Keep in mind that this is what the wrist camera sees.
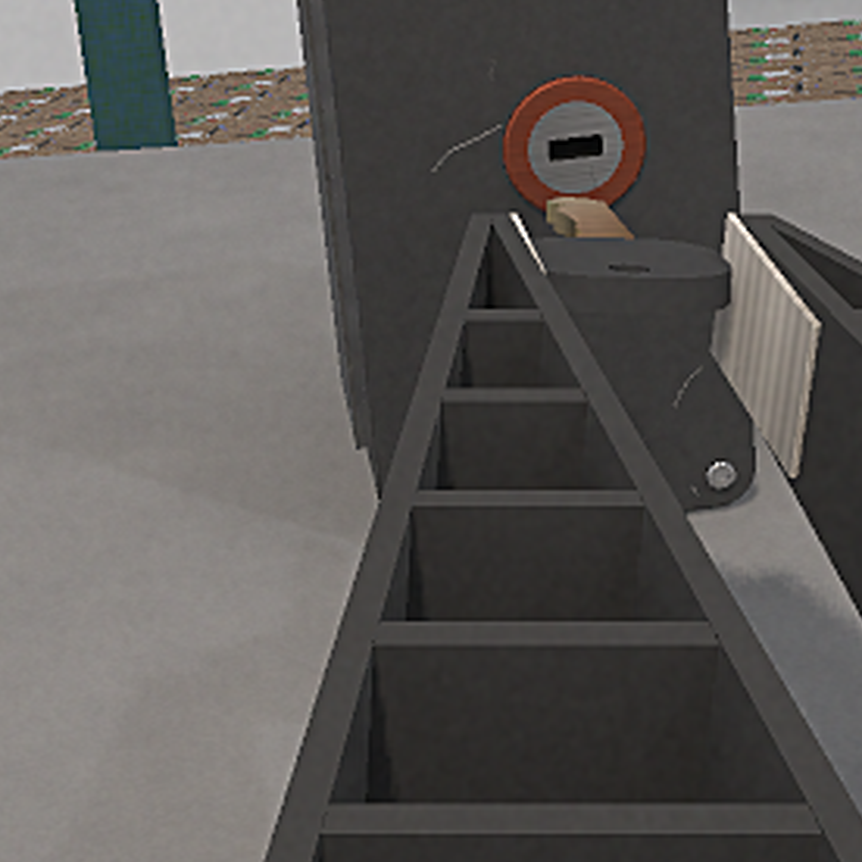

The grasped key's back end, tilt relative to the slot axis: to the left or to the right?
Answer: left
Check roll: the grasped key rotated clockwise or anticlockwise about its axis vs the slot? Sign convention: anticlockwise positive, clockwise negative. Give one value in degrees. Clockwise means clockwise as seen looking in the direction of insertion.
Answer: -8
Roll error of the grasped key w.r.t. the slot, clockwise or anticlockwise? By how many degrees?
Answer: clockwise, 8 degrees
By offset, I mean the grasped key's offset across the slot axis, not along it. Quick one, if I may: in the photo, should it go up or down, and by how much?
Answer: Up, 1.4 mm
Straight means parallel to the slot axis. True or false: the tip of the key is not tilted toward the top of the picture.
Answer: True
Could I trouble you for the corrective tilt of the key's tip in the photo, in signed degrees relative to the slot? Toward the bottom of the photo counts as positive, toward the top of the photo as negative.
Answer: -3°
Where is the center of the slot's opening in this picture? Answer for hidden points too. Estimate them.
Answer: (575, 147)
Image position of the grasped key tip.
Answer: (570, 207)
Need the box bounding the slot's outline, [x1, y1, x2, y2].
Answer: [547, 133, 603, 161]
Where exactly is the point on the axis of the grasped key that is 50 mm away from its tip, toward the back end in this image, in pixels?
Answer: (633, 293)
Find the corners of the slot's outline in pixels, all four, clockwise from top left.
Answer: (547, 140), (601, 133), (603, 154), (549, 161)
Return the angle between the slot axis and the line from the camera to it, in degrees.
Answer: 16 degrees
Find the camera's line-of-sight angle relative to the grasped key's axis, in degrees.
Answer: 12 degrees
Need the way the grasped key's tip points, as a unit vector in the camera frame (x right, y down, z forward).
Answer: [0.09, -0.19, 0.98]
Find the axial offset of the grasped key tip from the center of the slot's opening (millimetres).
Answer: 31.5 mm
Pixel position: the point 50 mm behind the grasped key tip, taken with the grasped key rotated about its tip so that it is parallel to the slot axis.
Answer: (669, 323)
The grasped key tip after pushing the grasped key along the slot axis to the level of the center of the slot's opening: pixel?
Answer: (527, 157)
